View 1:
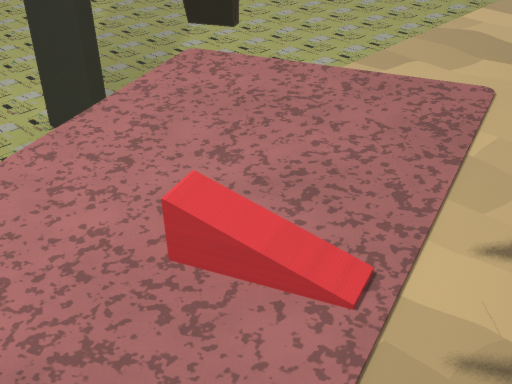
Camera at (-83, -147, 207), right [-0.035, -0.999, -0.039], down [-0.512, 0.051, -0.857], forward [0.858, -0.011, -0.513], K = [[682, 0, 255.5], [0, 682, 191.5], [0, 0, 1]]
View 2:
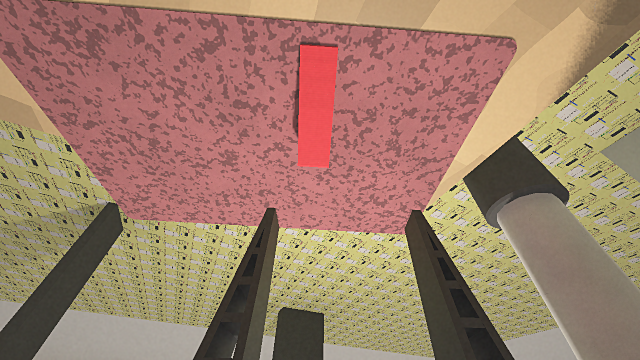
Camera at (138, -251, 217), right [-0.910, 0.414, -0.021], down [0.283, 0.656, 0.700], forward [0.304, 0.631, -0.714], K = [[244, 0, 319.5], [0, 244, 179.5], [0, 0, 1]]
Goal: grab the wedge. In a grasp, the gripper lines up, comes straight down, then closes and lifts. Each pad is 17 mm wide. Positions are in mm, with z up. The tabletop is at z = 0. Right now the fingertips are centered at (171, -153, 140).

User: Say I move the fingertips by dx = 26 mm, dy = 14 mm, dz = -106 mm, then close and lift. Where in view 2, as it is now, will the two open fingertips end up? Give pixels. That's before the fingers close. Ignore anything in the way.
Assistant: (277, 138) and (353, 139)

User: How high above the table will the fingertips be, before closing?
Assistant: 33 mm

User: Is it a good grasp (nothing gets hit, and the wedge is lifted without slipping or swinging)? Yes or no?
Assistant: No

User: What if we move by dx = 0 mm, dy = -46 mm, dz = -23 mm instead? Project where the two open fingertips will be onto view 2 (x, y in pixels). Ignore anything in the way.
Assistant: (232, 123) and (378, 124)

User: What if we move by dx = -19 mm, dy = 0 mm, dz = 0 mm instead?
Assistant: (309, 208) and (447, 211)
